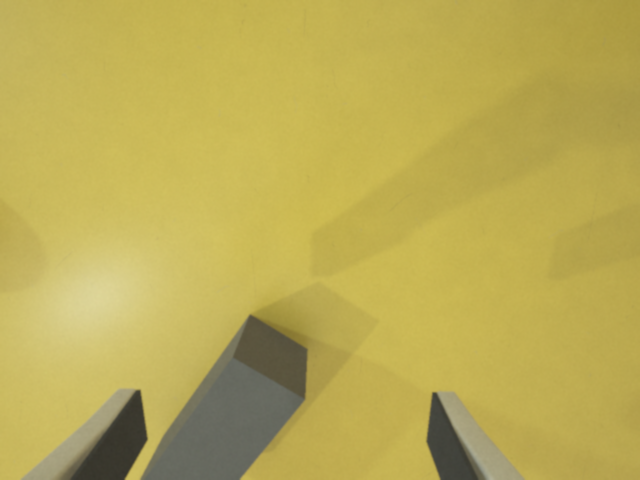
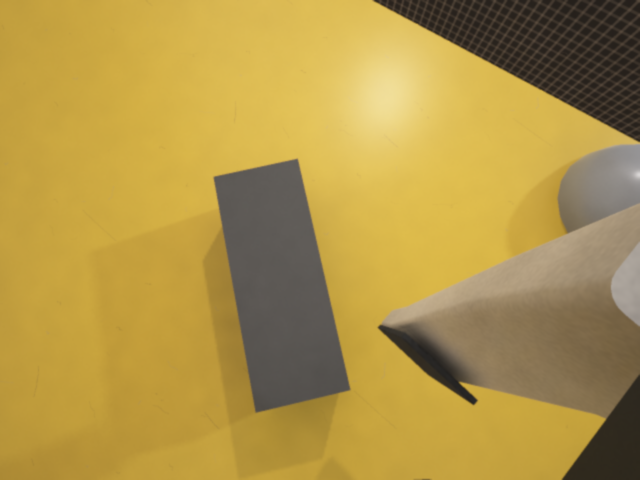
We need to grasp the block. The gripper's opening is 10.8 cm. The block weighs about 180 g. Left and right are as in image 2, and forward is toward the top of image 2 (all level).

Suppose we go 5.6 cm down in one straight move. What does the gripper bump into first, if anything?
Nothing
